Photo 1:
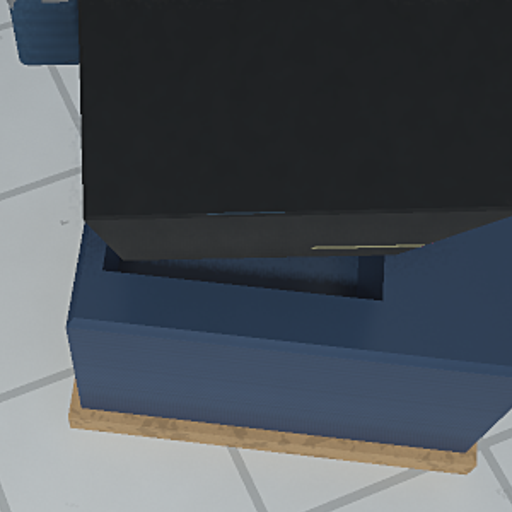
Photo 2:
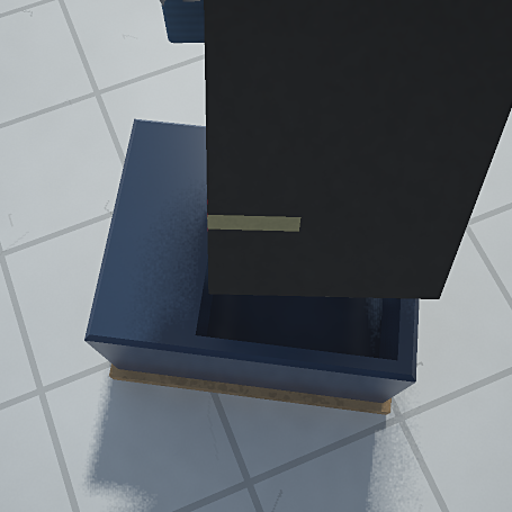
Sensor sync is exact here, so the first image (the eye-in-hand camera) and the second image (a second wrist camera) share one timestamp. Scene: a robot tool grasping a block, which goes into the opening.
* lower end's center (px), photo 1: (259, 116)
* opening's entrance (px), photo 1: (253, 169)
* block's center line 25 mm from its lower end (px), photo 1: (271, 79)
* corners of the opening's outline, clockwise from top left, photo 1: (138, 52), (392, 76), (382, 300), (102, 270)
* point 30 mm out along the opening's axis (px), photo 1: (273, 58)
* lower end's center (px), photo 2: (313, 229)
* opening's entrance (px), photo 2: (305, 254)
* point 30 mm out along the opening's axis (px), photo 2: (316, 205)
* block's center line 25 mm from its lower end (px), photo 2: (326, 141)
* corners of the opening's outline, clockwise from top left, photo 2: (223, 160), (406, 180), (397, 360), (195, 335)
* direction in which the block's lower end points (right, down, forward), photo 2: [-0.03, 0.72, 0.69]
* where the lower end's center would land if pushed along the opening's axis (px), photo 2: (308, 253)
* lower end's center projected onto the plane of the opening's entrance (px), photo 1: (249, 171)
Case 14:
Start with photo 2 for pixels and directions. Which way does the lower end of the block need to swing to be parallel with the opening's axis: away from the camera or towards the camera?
away
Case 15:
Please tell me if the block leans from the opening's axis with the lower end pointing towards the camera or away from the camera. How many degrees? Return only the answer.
28 degrees towards
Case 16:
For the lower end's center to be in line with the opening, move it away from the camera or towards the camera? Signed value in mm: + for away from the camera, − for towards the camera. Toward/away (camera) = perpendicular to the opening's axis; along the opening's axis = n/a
-0.6
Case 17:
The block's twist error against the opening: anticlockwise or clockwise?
The twist error is anticlockwise.
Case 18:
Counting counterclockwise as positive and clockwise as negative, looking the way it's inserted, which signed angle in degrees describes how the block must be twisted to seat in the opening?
-7°
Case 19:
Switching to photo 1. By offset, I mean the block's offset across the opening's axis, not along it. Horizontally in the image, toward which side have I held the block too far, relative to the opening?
The left.
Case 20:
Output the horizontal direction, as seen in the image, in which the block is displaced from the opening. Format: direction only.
left
